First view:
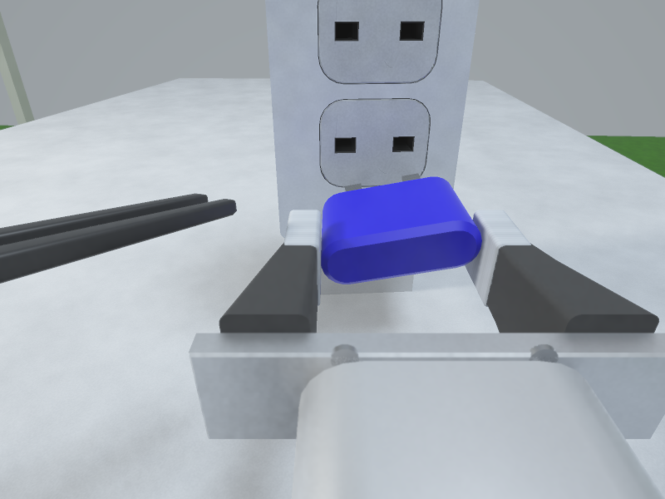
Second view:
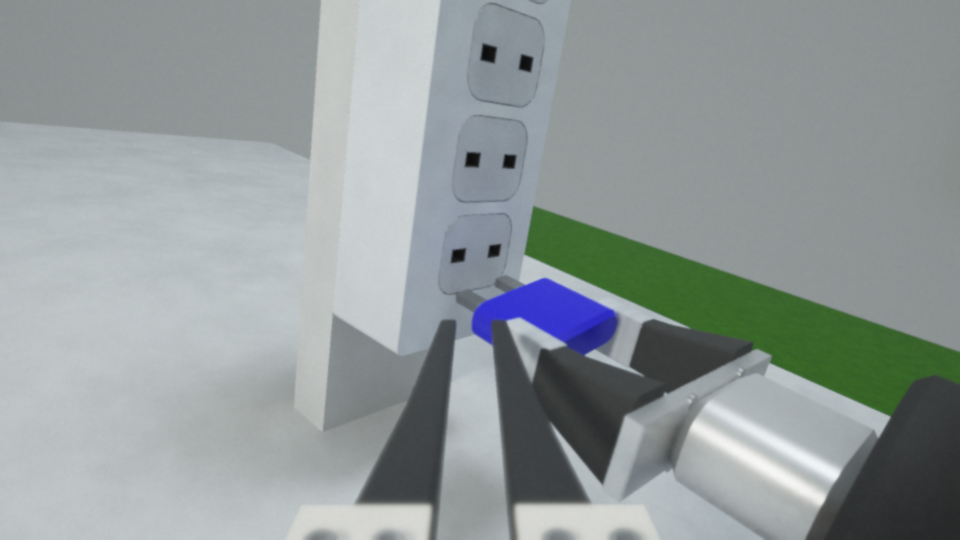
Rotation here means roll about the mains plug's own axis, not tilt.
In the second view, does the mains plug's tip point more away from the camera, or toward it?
away
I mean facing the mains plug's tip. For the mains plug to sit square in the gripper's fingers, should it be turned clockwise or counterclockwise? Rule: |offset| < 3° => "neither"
counterclockwise
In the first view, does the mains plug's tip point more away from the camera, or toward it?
away
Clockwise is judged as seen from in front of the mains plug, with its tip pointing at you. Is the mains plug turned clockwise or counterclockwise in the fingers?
clockwise
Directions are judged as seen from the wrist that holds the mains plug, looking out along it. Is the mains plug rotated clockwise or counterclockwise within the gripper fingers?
counterclockwise
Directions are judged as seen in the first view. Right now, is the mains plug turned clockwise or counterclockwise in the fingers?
counterclockwise
